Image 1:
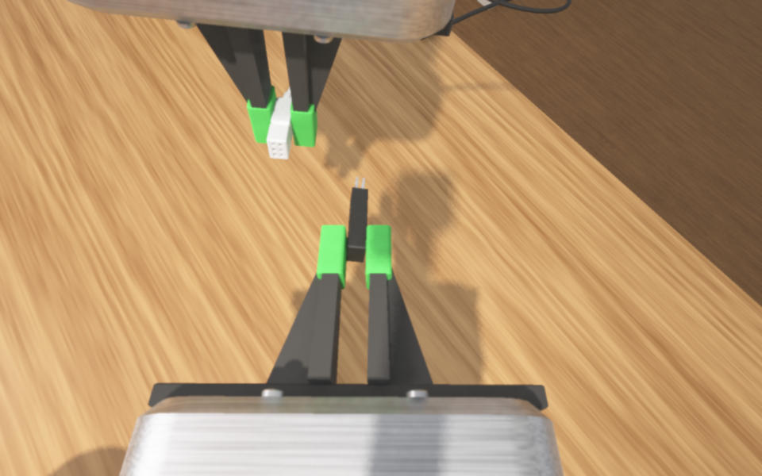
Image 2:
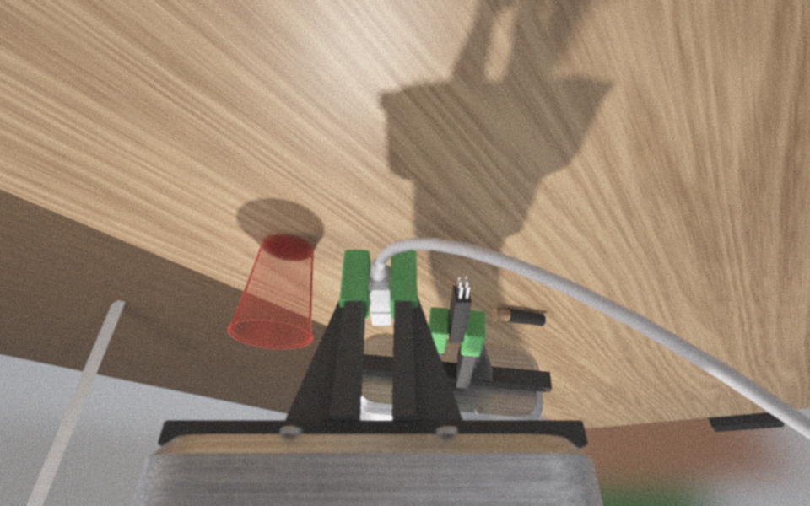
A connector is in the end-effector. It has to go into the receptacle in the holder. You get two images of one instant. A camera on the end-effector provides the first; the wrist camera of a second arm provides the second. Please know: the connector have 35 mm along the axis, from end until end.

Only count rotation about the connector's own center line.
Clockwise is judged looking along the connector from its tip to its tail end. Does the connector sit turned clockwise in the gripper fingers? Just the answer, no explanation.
No

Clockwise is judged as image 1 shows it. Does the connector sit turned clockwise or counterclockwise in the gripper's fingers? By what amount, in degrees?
Clockwise, 9°

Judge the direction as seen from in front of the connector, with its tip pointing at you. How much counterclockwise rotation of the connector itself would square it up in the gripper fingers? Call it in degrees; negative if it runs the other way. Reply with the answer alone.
-9

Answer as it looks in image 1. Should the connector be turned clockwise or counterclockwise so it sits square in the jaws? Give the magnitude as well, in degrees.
Counterclockwise, 9°
